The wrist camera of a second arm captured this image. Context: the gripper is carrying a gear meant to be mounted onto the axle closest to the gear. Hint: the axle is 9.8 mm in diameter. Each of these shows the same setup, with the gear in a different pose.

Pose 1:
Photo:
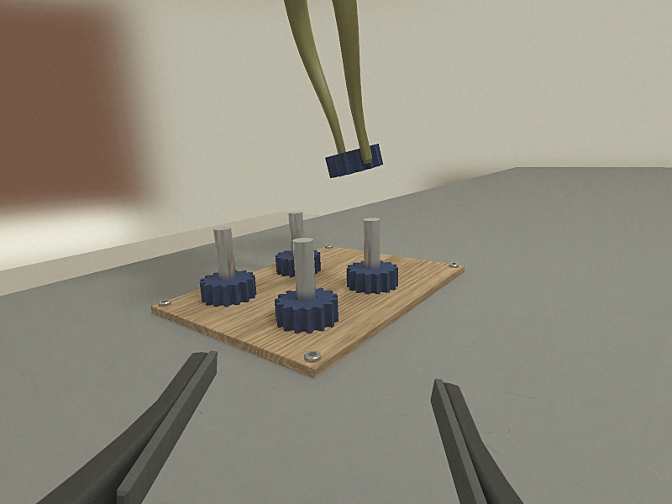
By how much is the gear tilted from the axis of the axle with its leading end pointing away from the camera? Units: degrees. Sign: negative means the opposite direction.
-1
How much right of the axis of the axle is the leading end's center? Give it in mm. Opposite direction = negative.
-8.1
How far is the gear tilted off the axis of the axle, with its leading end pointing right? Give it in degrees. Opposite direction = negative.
13
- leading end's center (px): (356, 171)

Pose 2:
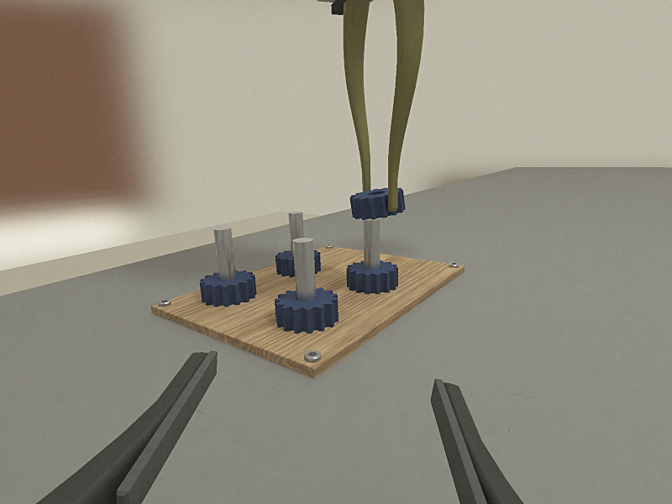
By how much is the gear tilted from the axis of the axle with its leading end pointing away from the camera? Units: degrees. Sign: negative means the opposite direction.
3
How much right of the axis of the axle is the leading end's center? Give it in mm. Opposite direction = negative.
4.3
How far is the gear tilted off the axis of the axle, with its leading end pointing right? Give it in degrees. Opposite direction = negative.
7
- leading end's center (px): (378, 212)

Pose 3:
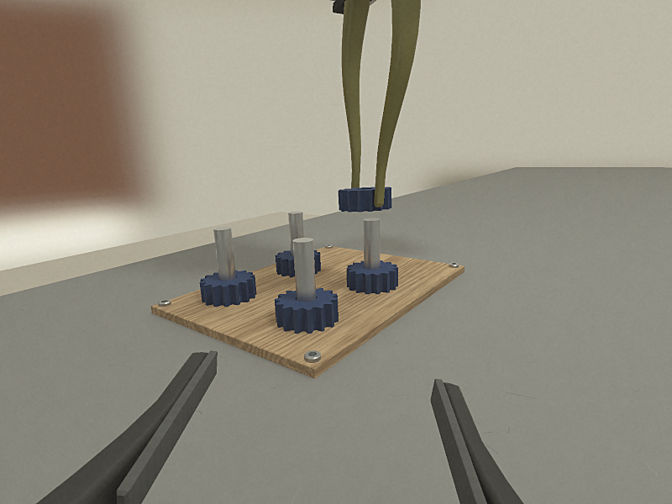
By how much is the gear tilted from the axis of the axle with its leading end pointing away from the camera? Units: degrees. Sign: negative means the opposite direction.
-2
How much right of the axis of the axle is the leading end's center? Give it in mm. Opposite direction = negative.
-3.5
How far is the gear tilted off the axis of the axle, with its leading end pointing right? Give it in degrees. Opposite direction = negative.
1
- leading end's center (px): (365, 208)

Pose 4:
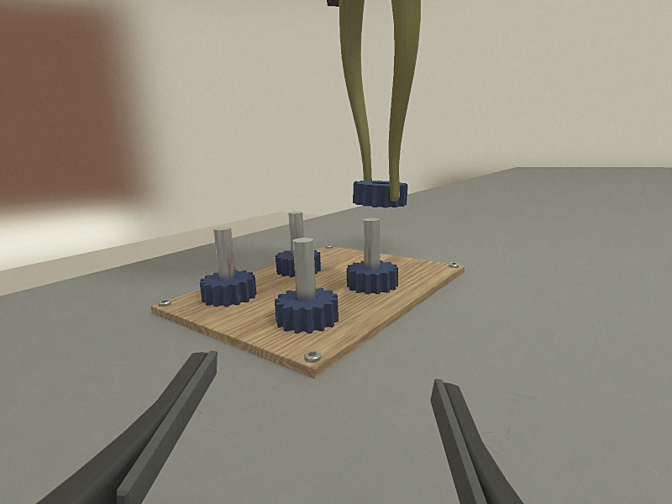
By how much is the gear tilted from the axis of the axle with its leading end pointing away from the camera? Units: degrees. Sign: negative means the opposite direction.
0
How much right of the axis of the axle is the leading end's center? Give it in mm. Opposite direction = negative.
4.7
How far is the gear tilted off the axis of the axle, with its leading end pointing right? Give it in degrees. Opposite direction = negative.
-4
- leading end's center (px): (379, 203)

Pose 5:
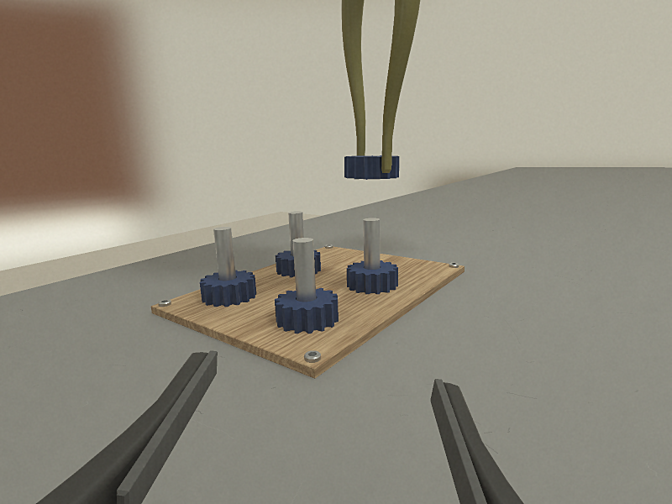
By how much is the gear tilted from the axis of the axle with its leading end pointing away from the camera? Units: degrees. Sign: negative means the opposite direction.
0
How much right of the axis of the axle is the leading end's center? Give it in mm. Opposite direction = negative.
0.4
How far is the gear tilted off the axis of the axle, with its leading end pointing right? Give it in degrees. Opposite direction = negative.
-1
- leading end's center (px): (371, 177)

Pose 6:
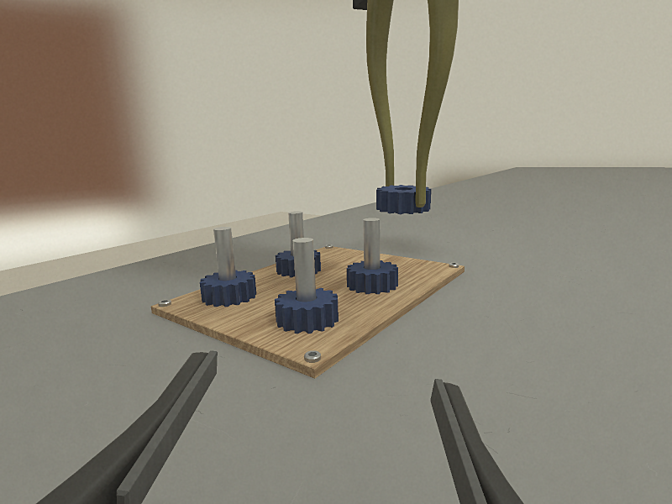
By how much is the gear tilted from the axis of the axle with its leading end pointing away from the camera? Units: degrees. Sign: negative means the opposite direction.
2
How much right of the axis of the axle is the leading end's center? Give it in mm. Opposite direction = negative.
18.4
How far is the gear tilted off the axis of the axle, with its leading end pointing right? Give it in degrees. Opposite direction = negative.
-1
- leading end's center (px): (403, 208)

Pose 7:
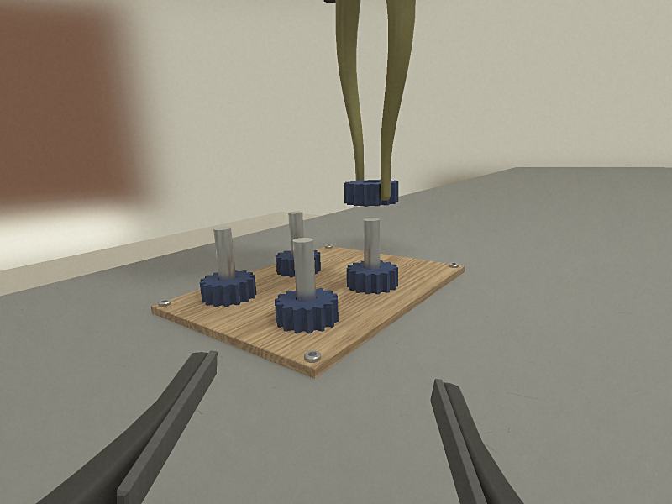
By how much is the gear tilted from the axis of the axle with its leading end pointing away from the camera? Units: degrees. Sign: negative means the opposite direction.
0
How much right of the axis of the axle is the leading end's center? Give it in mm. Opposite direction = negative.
0.0
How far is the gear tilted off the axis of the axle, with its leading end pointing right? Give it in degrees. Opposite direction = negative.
0
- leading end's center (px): (371, 202)

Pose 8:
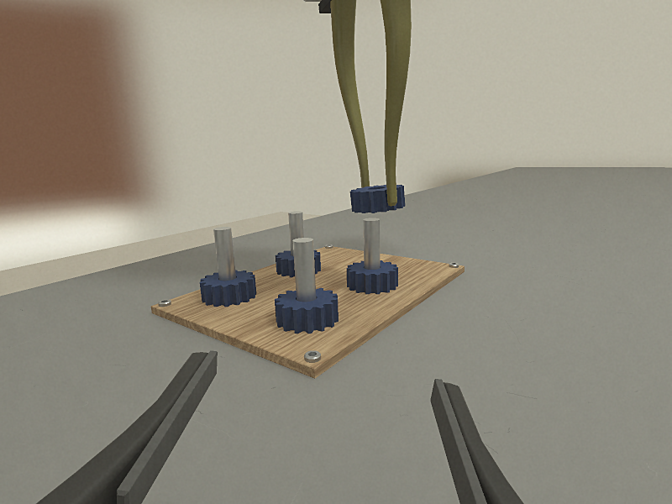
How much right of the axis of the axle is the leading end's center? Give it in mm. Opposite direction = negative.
4.1
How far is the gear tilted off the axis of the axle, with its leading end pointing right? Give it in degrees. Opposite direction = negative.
4
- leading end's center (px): (378, 208)
